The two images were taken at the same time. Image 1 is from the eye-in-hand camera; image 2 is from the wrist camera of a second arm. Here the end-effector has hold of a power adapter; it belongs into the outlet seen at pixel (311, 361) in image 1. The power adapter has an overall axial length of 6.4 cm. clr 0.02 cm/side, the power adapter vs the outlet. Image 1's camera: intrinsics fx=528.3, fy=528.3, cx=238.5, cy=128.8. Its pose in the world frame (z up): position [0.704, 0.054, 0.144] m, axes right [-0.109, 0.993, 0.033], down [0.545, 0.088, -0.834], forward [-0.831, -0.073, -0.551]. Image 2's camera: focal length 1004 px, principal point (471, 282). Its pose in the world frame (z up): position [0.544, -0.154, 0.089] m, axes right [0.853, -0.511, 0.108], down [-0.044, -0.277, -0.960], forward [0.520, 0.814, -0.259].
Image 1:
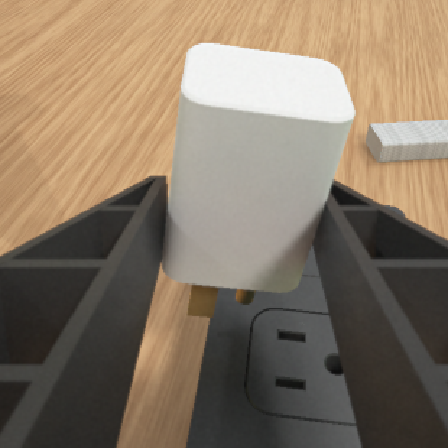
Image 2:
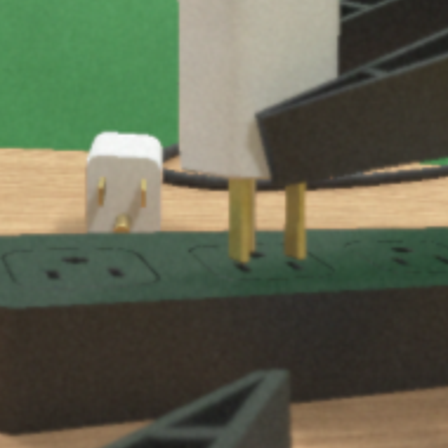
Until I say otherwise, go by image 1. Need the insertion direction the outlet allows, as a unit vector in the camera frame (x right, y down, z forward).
[-0.03, 0.83, 0.55]
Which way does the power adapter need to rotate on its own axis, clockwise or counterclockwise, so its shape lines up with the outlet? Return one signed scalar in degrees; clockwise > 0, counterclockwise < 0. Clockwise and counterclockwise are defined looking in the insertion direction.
6
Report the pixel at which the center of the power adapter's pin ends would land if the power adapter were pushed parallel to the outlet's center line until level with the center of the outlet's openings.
(221, 315)
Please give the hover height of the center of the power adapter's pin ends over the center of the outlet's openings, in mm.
7.7 mm
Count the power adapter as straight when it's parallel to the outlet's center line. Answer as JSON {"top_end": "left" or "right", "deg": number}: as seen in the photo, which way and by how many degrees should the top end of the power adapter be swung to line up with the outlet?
{"top_end": "left", "deg": 7}
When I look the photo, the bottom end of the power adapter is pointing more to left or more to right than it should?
left
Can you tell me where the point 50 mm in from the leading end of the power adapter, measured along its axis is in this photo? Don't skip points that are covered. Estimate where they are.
(255, 136)
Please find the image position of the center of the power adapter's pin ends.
(221, 296)
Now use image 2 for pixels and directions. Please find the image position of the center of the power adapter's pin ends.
(256, 256)
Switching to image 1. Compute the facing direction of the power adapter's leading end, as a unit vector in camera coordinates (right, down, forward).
[-0.16, 0.82, 0.55]
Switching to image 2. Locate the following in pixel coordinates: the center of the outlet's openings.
(261, 260)
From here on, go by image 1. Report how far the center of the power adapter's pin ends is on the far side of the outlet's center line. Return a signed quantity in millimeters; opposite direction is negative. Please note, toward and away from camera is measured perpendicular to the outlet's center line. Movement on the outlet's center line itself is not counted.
9.7
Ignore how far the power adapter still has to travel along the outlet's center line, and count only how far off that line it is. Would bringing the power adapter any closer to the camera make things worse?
No
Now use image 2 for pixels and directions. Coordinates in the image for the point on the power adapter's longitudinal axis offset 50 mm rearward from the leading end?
(257, 13)
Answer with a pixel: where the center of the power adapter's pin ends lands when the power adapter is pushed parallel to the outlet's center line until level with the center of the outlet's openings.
(254, 291)
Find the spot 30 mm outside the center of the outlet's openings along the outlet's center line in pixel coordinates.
(268, 135)
